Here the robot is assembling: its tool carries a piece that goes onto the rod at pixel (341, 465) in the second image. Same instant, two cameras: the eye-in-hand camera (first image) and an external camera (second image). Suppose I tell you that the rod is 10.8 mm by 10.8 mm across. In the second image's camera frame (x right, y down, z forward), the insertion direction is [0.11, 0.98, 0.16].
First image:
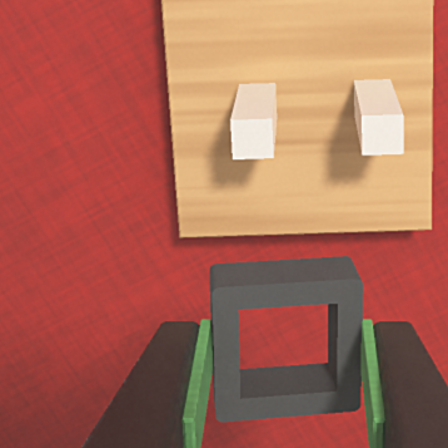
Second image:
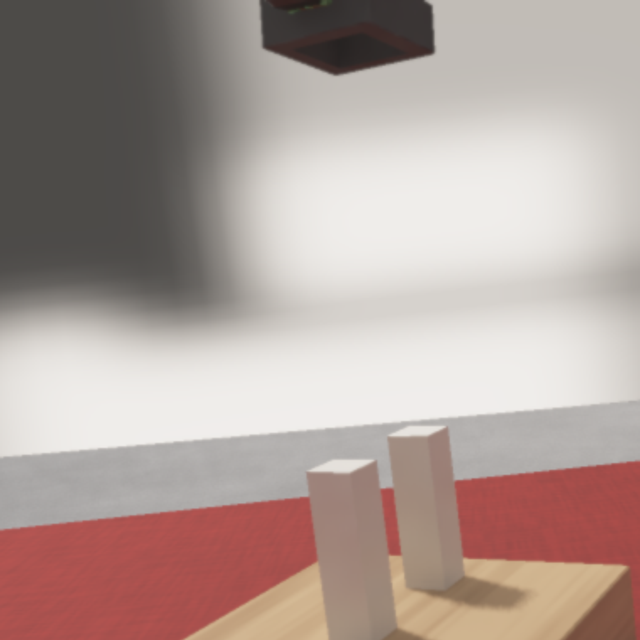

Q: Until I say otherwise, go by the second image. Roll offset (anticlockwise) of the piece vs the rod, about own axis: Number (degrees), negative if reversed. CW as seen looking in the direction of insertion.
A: -2

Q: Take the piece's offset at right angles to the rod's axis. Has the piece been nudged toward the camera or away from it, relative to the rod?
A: Away from it

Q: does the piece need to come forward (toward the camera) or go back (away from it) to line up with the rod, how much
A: forward, 2.8 mm

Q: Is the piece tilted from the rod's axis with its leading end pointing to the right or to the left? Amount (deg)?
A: 4° left

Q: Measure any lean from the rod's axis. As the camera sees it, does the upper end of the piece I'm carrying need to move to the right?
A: No

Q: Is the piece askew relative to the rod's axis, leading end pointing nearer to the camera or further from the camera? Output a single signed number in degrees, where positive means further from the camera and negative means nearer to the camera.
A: -7

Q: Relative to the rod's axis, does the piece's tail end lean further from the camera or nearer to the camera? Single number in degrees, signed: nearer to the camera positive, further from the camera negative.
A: -7
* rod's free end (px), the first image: (252, 139)
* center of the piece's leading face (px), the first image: (281, 324)
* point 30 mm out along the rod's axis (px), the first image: (246, 178)
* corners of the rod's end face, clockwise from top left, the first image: (230, 120), (271, 118), (273, 158), (232, 159)
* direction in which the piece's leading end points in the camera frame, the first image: [-0.14, -0.28, 0.95]
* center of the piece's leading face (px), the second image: (350, 51)
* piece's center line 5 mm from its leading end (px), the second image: (349, 26)
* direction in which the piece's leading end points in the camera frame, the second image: [0.05, 1.00, 0.03]
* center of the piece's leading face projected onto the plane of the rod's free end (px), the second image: (399, 455)
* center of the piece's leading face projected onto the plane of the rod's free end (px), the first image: (287, 170)
